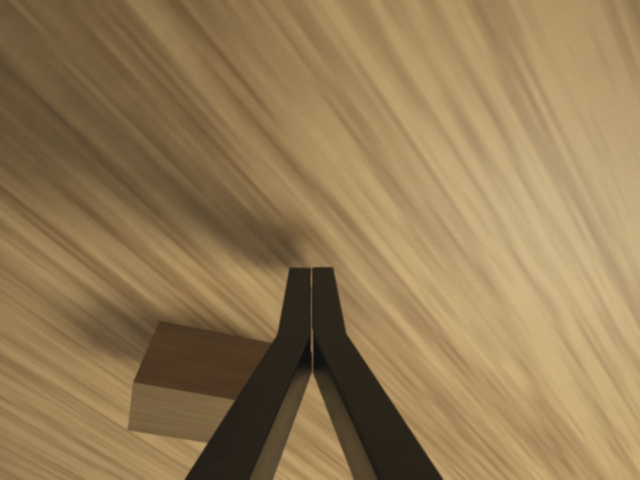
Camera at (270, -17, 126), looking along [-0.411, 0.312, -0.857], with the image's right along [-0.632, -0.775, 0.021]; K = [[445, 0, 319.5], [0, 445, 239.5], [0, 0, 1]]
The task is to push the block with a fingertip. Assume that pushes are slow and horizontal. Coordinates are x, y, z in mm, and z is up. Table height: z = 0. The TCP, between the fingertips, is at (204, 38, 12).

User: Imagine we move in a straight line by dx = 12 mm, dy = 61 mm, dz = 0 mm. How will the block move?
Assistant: It slides, and turns counterclockwise by about 25° (seen from above).

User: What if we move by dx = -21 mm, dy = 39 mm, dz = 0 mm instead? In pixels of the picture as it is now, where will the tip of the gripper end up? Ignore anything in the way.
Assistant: (265, 377)
